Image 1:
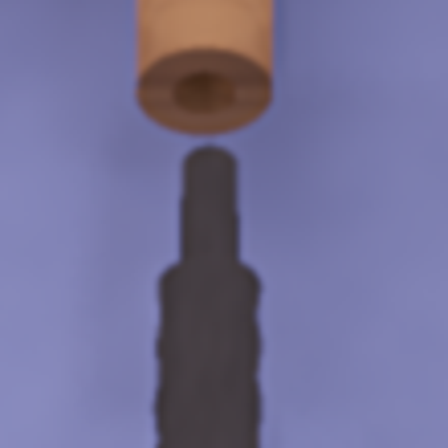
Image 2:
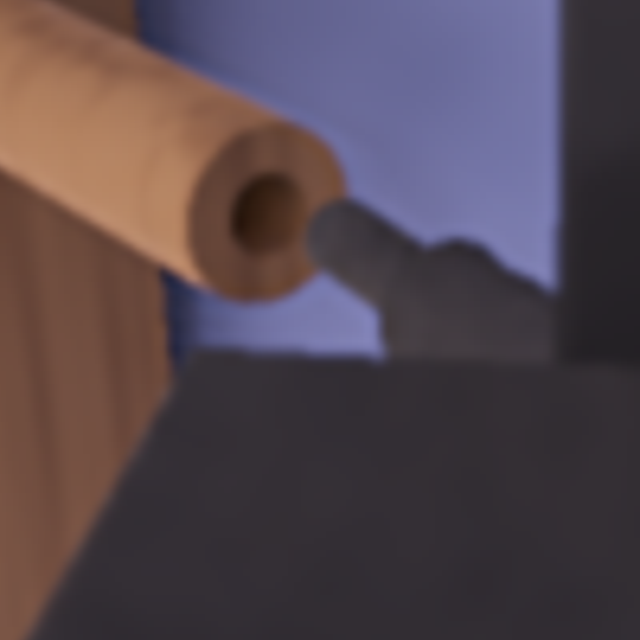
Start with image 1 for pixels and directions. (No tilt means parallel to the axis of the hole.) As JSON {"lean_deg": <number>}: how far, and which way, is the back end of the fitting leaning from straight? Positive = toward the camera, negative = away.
{"lean_deg": 7}
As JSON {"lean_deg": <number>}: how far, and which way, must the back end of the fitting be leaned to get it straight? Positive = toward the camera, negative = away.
{"lean_deg": -7}
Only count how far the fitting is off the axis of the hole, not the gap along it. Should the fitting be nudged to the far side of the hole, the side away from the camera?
No
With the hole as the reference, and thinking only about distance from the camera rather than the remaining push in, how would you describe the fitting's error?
Further from the camera than the target
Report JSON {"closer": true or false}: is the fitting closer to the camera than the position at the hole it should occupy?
{"closer": false}
